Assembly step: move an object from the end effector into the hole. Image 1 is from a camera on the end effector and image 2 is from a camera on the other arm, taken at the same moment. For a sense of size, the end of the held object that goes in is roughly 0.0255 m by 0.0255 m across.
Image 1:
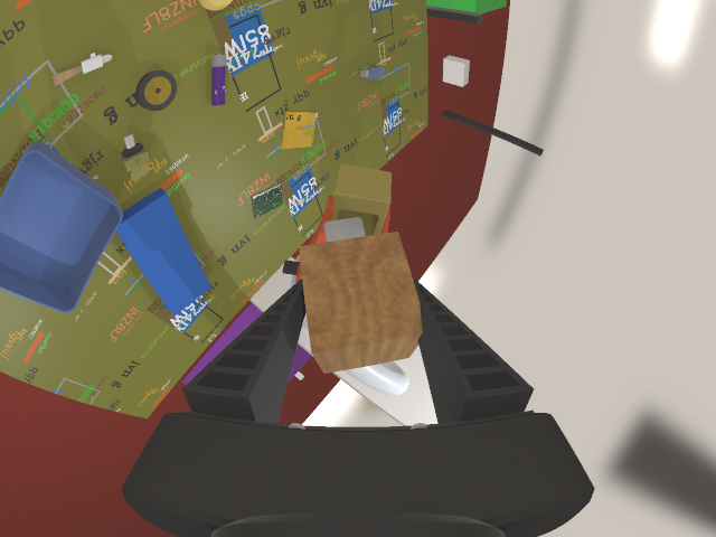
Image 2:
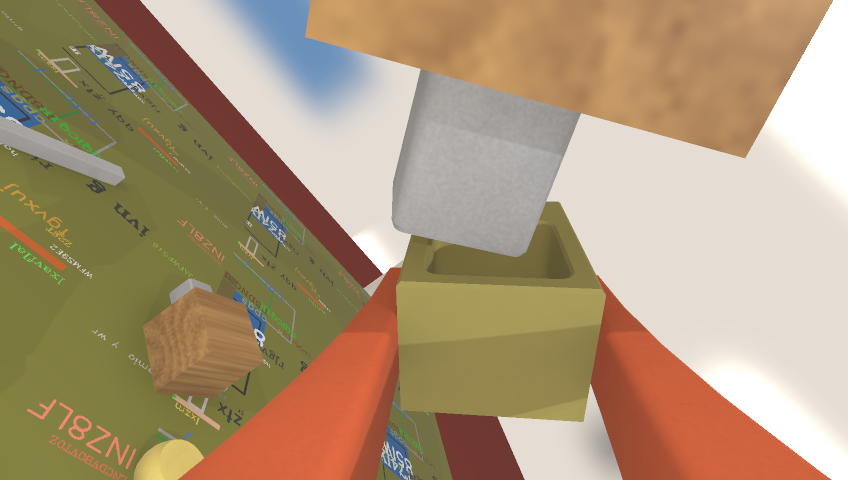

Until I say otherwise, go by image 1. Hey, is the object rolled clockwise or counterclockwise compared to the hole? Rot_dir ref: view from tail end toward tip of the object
counterclockwise

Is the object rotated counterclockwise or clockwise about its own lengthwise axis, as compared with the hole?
counterclockwise

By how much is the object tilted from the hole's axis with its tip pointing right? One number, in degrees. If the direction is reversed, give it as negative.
-15

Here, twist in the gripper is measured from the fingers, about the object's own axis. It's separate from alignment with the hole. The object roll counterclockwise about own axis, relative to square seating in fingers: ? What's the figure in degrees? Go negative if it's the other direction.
0
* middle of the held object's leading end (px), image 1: [343, 230]
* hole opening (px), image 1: [356, 224]
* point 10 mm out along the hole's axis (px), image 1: [355, 235]
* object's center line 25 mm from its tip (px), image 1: [349, 260]
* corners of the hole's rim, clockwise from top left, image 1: [339, 209], [379, 215], [371, 238], [336, 232]
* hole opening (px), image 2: [495, 244]
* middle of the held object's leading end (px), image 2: [452, 218]
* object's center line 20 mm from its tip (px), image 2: [482, 121]
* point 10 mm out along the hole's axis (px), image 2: [497, 198]
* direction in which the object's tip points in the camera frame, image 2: [-0.26, 0.88, 0.40]
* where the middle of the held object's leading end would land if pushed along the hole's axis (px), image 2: [451, 244]
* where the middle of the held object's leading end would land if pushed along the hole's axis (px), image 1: [344, 223]
